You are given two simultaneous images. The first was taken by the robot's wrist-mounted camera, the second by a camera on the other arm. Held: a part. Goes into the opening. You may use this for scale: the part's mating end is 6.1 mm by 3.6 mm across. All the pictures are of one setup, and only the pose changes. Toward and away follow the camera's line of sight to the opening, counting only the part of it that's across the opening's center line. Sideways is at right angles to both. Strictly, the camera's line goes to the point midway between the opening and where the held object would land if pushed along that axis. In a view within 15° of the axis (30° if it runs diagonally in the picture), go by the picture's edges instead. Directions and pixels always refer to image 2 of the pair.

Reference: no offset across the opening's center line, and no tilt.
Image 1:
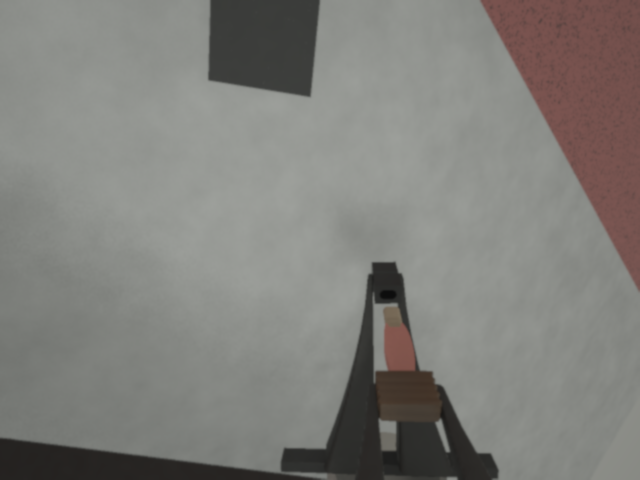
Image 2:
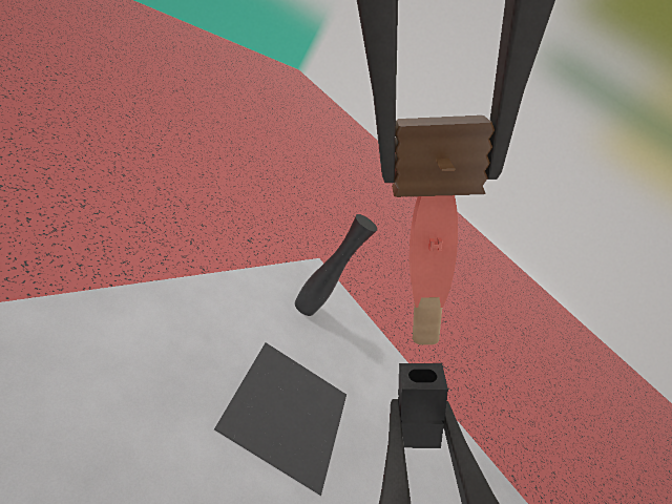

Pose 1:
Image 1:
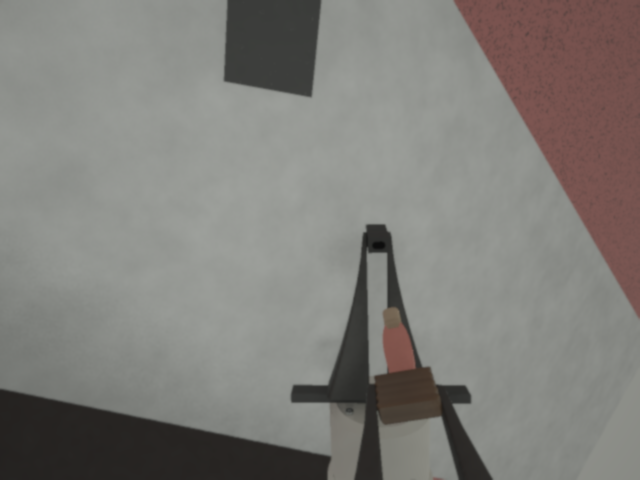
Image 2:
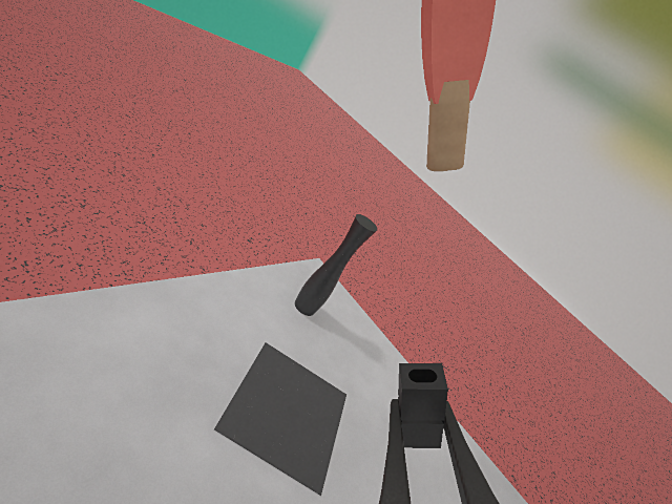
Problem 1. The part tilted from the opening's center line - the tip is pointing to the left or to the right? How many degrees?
0 deg
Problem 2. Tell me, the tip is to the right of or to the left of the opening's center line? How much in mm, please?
1 mm right
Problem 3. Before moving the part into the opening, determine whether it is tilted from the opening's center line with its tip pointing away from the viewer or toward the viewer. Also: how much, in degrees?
0 deg
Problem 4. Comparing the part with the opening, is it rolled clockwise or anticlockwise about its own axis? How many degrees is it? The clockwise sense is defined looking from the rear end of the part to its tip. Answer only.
12 deg anticlockwise
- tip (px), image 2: (444, 167)
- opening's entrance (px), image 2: (422, 375)

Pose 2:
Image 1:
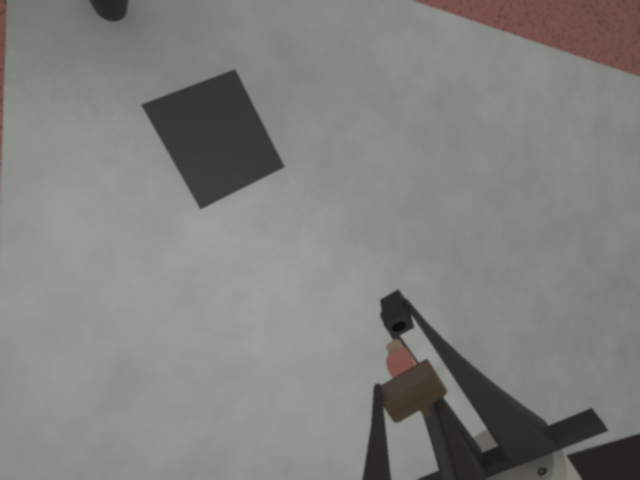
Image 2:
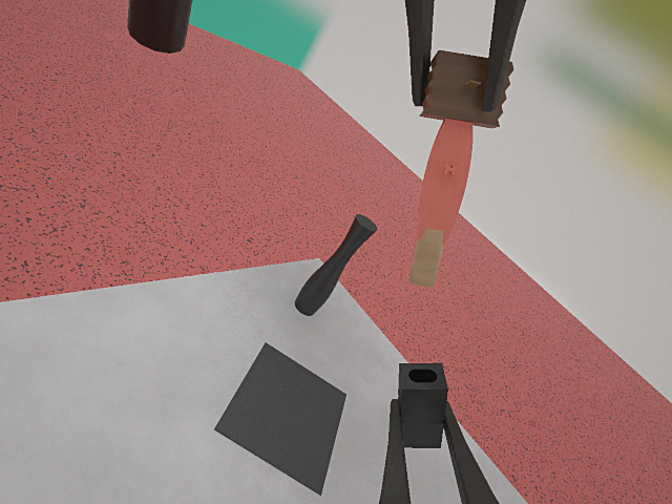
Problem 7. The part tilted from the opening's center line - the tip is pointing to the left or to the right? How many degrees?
8 deg left
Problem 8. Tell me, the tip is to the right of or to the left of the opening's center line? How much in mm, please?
2 mm left
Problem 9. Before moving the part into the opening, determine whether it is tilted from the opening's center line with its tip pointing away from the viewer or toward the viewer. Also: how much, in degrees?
19 deg toward
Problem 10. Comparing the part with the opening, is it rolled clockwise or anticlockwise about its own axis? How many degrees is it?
2 deg clockwise
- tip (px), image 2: (421, 283)
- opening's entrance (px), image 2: (422, 375)

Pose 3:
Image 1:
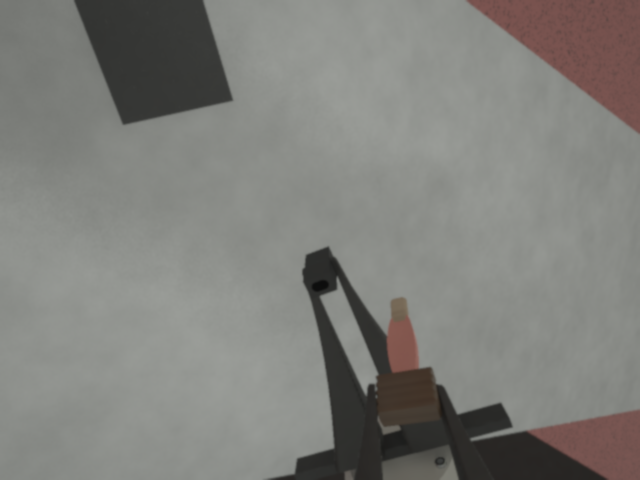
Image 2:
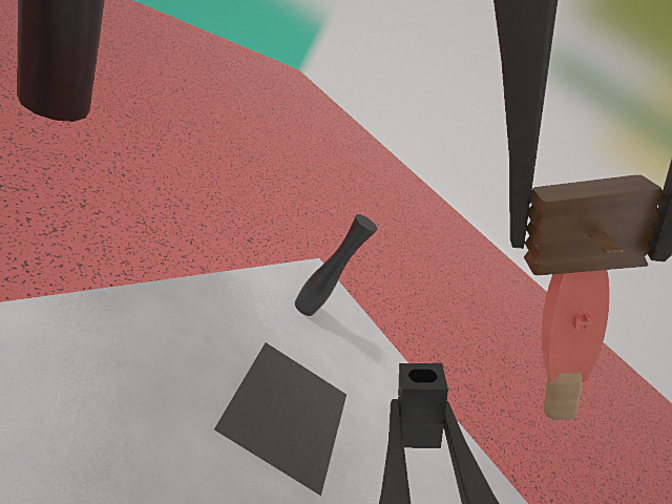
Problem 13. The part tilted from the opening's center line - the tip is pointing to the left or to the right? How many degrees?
7 deg right
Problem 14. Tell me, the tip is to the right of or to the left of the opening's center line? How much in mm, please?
29 mm right
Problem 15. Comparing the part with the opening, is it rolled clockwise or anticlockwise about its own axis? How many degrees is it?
3 deg clockwise
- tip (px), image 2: (559, 412)
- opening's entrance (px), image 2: (422, 375)
